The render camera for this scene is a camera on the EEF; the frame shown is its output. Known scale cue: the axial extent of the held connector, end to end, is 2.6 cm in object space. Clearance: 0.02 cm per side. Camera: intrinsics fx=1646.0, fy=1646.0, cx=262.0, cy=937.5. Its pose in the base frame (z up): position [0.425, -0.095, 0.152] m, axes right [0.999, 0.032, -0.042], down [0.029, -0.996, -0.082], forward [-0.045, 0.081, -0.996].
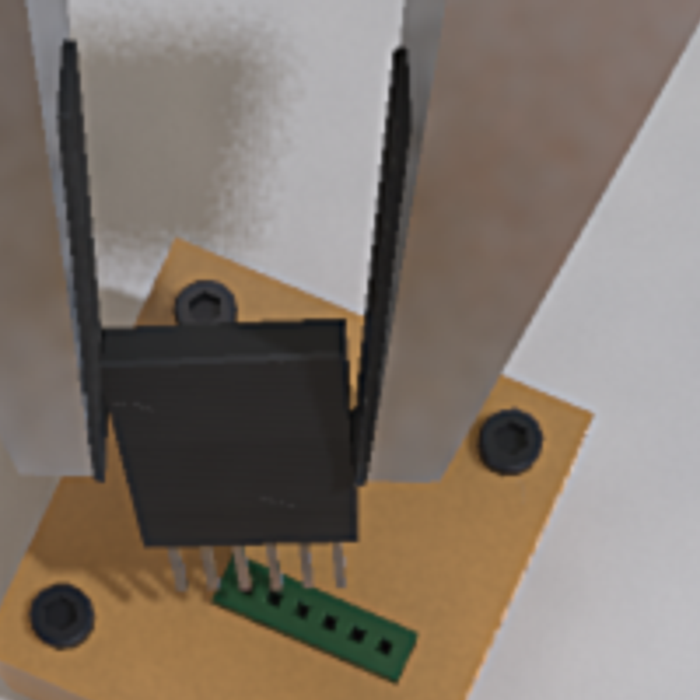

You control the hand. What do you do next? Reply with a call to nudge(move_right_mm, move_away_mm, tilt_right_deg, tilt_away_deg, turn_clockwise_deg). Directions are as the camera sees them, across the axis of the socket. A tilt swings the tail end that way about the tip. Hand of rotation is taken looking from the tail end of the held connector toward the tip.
nudge(4.2, -0.7, 2, -21, 23)
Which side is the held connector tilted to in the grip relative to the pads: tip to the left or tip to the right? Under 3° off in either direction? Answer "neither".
Right
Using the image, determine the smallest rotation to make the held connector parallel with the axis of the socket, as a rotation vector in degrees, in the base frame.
[21, 4, 0]
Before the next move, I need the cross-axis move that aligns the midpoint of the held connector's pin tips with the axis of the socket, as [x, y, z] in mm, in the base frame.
[4.2, -0.2, 0.0]
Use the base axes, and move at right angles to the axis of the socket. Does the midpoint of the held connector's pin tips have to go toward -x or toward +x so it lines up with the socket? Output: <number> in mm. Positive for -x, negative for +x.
-4
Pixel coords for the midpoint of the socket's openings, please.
(315, 615)
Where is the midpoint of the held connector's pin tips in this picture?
(261, 585)
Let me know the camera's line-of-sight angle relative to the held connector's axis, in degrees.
38°
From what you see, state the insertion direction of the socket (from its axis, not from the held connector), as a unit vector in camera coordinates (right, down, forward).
[0.04, 0.08, 1.00]
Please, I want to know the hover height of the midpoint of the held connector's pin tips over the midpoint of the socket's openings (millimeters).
8 mm
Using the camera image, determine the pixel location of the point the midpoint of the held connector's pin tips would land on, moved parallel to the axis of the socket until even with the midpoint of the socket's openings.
(265, 612)
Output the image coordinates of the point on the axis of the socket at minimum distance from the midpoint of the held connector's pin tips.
(314, 588)
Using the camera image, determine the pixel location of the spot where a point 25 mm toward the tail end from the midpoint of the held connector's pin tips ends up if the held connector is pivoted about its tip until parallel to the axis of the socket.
(244, 470)
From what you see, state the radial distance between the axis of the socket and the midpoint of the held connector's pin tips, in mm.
4 mm
